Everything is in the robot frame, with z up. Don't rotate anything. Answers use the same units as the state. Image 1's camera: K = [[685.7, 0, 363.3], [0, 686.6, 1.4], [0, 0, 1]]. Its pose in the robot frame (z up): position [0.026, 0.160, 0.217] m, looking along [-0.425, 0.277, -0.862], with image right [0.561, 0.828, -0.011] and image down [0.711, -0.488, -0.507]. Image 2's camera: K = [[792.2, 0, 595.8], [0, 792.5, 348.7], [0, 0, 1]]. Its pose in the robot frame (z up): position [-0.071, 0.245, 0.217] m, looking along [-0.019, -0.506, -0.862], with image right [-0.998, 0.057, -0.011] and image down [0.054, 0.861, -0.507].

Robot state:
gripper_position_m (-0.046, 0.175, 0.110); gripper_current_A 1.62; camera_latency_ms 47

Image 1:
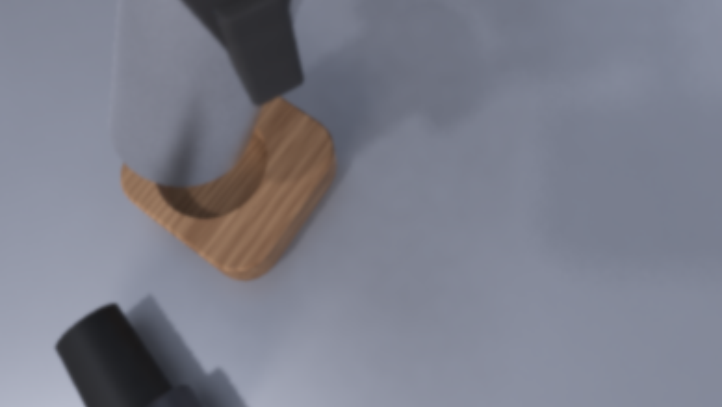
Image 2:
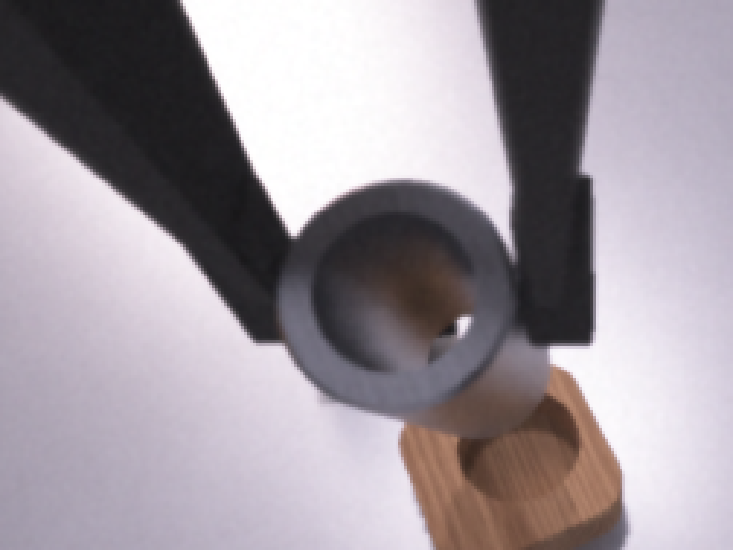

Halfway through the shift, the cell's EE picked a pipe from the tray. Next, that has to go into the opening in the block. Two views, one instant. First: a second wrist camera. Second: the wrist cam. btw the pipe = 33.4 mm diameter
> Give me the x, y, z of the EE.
(-0.046, 0.175, 0.110)

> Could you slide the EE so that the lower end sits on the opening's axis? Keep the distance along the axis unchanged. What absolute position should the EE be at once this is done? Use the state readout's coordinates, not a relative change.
(-0.051, 0.175, 0.110)

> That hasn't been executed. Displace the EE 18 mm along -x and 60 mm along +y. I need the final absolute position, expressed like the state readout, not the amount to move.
(-0.064, 0.235, 0.110)
